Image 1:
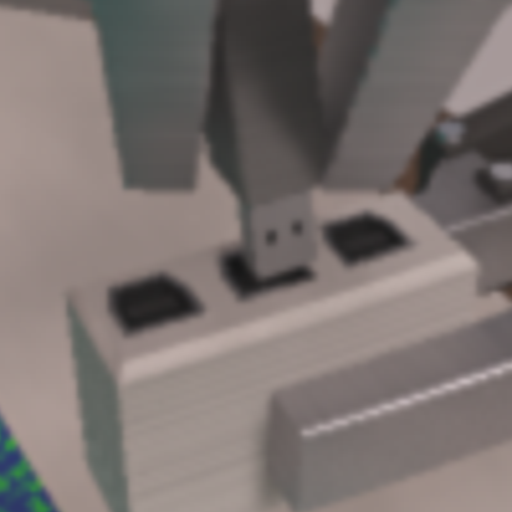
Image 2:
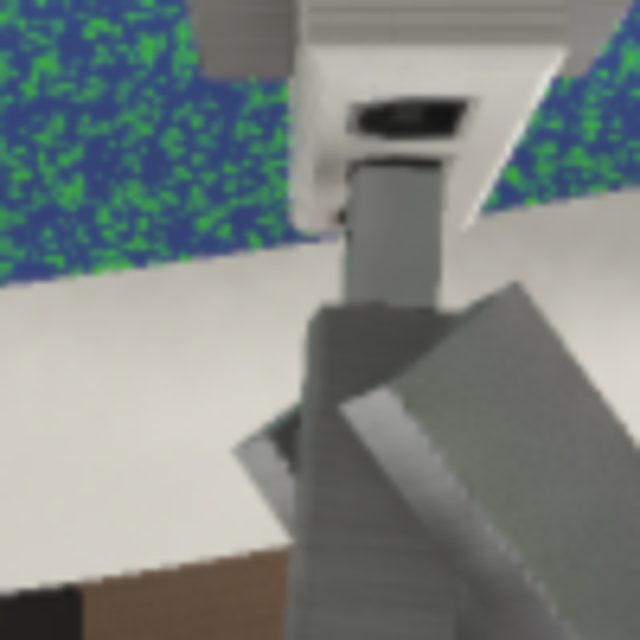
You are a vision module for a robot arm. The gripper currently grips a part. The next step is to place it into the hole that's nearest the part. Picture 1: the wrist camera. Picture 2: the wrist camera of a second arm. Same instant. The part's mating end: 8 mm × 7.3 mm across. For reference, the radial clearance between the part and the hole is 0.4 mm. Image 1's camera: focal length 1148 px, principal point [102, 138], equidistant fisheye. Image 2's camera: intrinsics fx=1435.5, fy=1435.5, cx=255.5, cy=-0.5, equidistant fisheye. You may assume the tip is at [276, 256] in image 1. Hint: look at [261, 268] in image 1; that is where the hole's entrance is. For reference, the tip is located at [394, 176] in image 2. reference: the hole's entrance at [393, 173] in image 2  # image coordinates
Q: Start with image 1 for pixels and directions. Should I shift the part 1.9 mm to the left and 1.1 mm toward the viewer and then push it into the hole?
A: No. Swing the part's rear end 6 degrees to the right, pivoting on its tip. Roll it 4 degrees anticlockwise, as seen from its rear end. Then make that move, and slide it straight in.
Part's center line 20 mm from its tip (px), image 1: [260, 115]
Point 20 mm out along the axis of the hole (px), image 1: [261, 129]
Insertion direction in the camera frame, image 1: [0.08, 0.86, 0.50]
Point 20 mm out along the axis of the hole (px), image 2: [399, 399]
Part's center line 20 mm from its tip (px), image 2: [381, 408]
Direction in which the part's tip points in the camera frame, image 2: [0.07, -0.94, 0.33]
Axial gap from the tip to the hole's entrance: 1.0 mm
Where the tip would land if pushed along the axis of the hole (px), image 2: [394, 165]
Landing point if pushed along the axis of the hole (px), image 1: [276, 263]

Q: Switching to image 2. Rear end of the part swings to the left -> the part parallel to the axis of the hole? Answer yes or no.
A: No
